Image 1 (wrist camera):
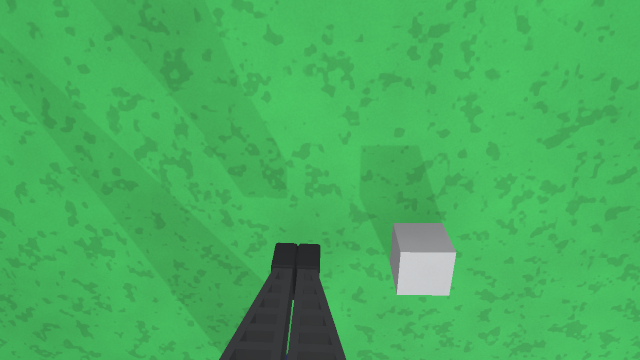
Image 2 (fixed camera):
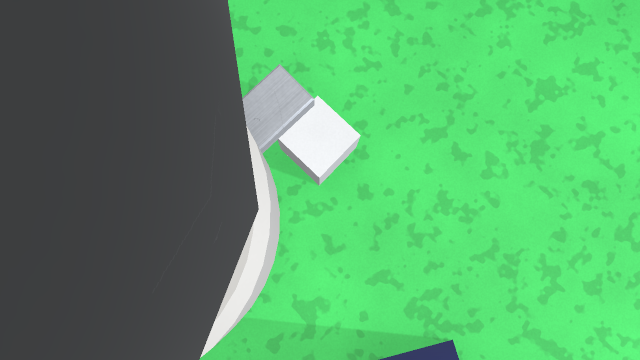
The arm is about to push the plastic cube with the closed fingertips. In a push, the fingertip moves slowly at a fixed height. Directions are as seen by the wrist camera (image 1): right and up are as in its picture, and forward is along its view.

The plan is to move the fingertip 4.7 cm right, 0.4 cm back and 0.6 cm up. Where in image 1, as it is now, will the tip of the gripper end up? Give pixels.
(408, 247)

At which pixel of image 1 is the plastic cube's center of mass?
(420, 258)

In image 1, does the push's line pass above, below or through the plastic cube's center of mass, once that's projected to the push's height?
Above it

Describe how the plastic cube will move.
It slides, and turns clockwise by about 20° (seen from above).

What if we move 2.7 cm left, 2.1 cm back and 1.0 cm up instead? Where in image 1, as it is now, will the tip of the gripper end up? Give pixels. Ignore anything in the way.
(225, 245)

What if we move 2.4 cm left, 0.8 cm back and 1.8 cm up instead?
(240, 220)
